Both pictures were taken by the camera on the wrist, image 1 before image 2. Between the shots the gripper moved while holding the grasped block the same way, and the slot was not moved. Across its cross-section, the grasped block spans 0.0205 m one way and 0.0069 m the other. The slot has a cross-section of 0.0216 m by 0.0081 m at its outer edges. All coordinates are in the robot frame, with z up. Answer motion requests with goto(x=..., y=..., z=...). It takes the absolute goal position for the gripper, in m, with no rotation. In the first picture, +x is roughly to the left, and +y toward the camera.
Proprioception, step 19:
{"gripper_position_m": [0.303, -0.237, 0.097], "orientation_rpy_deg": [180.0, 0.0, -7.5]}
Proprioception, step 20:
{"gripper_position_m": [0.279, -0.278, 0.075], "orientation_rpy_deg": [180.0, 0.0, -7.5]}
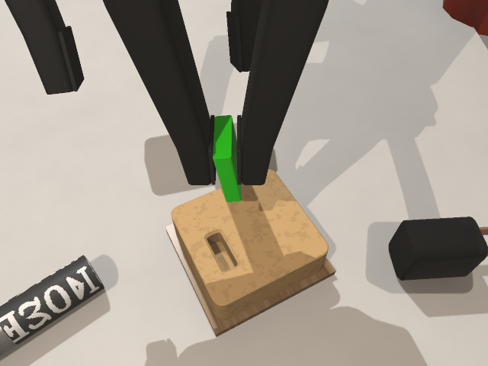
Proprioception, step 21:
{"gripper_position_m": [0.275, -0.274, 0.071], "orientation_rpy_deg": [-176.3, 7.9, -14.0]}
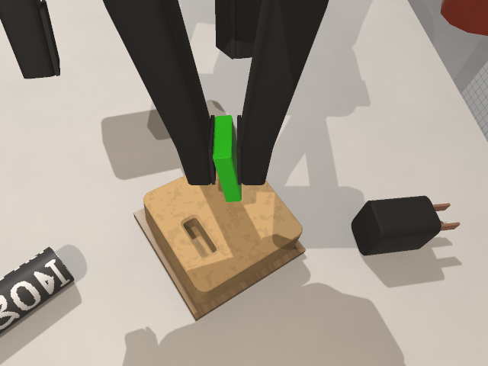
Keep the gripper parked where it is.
goto(x=0.275, y=-0.274, z=0.071)
